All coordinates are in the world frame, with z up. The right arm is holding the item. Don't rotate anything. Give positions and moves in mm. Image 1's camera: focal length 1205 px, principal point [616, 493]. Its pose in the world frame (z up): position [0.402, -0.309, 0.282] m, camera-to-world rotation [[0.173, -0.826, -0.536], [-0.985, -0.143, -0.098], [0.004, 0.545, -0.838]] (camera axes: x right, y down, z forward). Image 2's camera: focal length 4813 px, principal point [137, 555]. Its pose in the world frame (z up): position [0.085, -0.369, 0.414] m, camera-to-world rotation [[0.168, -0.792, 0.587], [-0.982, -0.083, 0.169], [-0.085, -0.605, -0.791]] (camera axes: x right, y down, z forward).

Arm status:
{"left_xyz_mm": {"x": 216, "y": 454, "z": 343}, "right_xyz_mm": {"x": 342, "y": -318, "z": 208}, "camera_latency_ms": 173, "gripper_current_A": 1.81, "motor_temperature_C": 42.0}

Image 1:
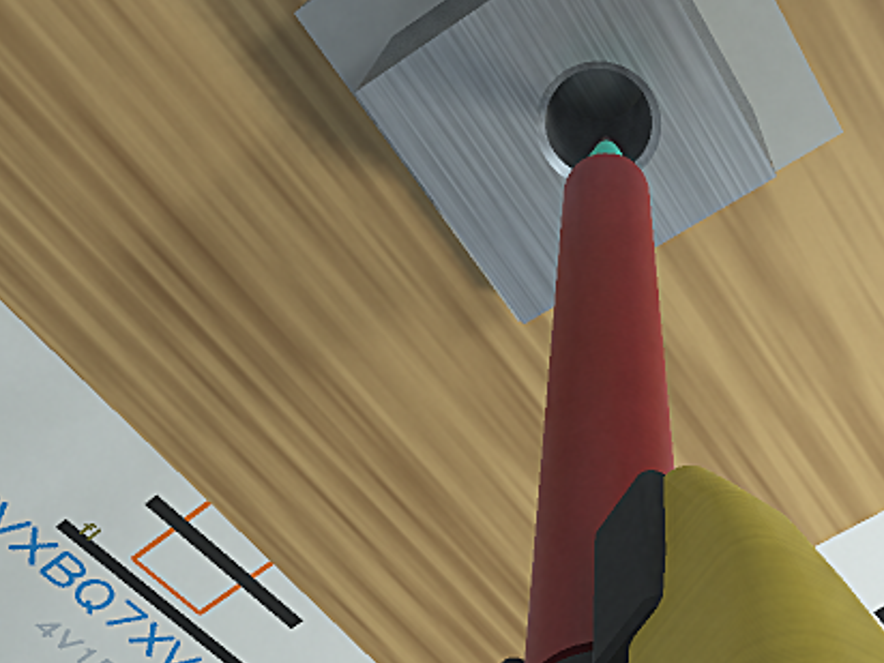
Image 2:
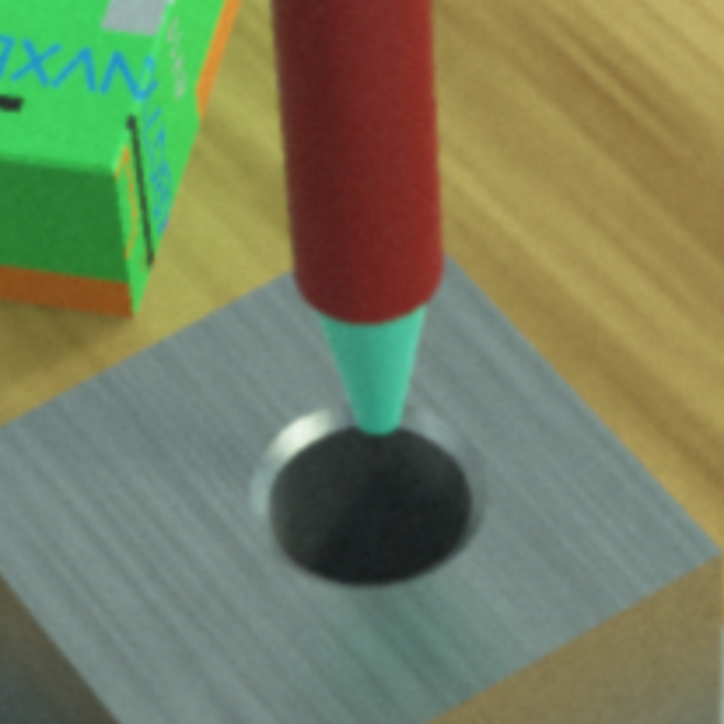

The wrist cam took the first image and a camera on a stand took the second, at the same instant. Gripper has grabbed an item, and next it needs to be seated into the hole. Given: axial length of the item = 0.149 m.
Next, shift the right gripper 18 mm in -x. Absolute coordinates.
{"x": 324, "y": -318, "z": 208}
